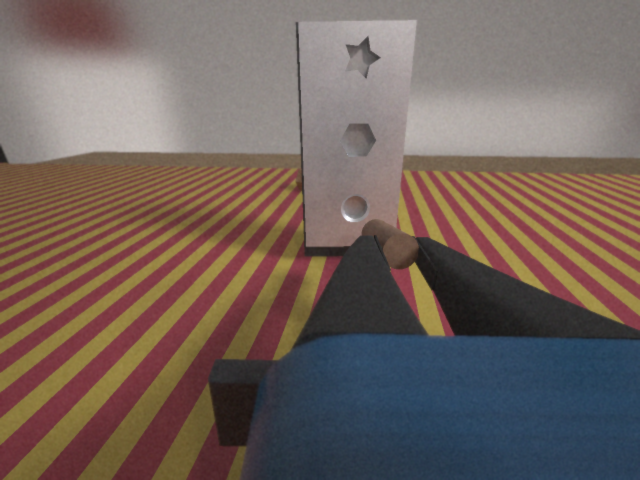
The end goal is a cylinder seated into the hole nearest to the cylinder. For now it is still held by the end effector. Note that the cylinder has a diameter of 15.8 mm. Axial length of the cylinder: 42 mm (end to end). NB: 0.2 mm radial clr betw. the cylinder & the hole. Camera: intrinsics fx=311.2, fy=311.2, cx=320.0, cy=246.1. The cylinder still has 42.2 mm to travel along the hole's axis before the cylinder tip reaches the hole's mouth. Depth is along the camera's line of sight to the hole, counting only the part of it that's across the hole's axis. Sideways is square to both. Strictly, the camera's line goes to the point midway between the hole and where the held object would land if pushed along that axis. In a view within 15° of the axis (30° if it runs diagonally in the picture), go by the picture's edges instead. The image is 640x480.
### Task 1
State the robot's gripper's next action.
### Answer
Tilt the cylinder's tail end 9° left and 9° to the far side, pivoting on its tip. Move the cylinder 5.9 mm left and 2.9 mm to the near side. Then guide it straight in.
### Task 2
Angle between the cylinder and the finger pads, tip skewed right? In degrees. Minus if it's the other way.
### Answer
-4
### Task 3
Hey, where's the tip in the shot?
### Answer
(375, 233)
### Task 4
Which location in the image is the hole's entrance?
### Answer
(355, 208)
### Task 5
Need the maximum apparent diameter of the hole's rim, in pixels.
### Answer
24
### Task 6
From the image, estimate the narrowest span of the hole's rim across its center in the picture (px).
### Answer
23
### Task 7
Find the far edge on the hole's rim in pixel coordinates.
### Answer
(359, 218)
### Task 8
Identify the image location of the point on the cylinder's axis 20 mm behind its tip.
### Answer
(386, 240)
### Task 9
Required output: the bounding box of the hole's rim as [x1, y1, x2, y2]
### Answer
[343, 196, 367, 219]
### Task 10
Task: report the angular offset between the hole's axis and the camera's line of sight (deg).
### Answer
19
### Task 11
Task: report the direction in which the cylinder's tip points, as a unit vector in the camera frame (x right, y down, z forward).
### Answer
[-0.09, -0.23, 0.97]
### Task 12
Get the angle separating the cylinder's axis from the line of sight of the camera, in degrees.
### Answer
18
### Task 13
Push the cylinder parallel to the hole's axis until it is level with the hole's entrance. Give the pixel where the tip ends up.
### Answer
(365, 208)
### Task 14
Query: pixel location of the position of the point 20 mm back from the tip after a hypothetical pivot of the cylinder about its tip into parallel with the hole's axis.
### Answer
(382, 249)
